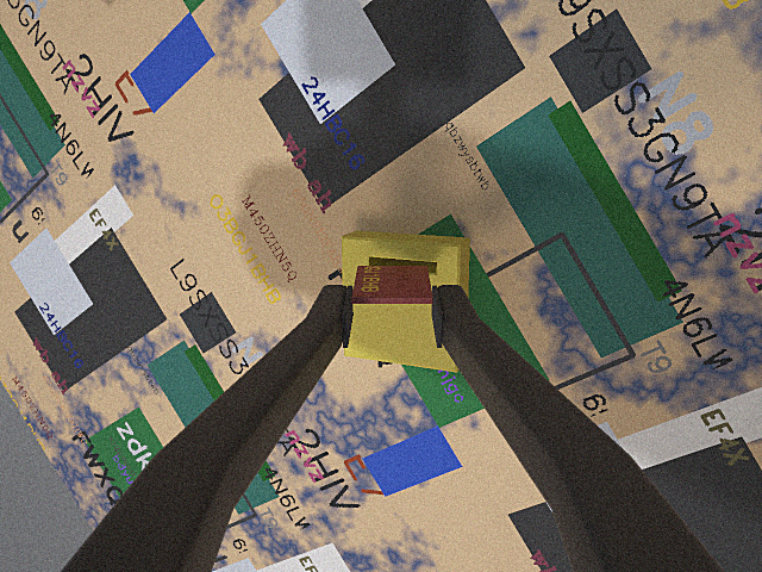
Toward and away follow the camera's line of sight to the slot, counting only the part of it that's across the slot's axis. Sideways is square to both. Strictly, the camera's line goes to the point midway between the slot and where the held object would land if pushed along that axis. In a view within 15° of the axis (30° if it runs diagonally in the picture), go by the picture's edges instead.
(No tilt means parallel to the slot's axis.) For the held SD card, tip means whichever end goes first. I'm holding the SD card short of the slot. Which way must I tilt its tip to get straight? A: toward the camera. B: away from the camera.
A
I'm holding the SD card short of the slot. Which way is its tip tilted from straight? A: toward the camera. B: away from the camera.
B
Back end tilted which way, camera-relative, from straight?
Toward the camera.
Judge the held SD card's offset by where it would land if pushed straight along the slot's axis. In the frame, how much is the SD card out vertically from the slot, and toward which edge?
0.7 mm, toward the top edge
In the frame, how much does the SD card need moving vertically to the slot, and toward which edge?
0.7 mm, toward the bottom edge
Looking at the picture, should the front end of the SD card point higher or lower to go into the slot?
lower
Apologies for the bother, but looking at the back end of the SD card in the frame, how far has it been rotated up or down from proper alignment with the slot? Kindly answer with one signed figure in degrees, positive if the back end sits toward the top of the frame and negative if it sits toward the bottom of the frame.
-15°
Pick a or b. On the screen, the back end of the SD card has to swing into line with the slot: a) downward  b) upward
b
